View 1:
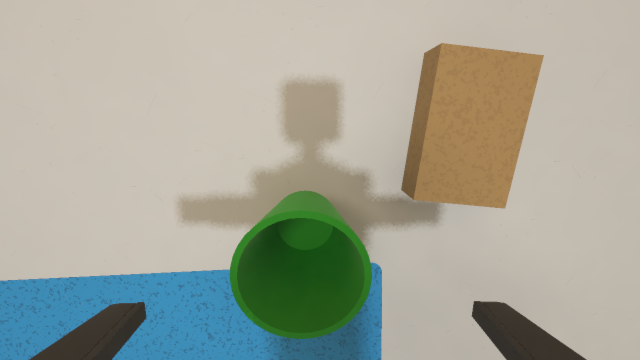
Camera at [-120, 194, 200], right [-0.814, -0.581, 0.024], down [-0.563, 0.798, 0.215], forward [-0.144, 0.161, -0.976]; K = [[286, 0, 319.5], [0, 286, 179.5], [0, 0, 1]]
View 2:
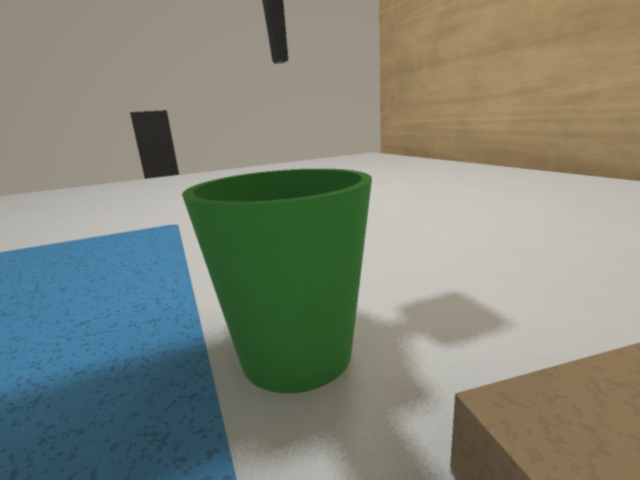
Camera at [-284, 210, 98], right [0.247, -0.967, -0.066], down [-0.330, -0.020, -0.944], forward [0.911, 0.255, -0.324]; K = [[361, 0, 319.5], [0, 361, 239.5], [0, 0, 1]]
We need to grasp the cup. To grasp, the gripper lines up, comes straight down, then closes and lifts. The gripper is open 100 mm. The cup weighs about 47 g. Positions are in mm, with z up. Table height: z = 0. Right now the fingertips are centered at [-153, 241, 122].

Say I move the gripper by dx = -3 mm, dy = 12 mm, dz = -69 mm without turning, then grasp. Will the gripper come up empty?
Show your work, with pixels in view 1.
Open fingertips: [212, 245] and [393, 245]
Their height above the table: 53 mm
Way in: clear.
The fingers overlap it by 22 mm from their tips.
Width at the pads: 66 mm
Once gripped, the pads press on it head-on.
Weight: about 47 g
Center of mass: [303, 242], 6 mm horizontally from the middle of where it's gripped
The pads can hold that.
Answer: No

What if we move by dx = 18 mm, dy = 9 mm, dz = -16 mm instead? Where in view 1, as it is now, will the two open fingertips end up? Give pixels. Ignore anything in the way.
[112, 272] and [394, 271]

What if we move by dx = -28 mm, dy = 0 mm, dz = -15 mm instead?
[238, 320] and [505, 319]

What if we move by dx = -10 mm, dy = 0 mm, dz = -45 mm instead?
[221, 256] and [435, 256]

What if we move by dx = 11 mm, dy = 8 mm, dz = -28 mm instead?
[152, 263] and [402, 263]

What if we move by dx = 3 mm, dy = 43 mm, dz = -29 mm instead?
[129, 333] and [364, 332]

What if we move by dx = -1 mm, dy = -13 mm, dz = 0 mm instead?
[168, 279] and [500, 278]

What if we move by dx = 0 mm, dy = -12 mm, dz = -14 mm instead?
[187, 256] and [473, 256]

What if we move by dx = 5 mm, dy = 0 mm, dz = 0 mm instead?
[131, 301] and [460, 300]
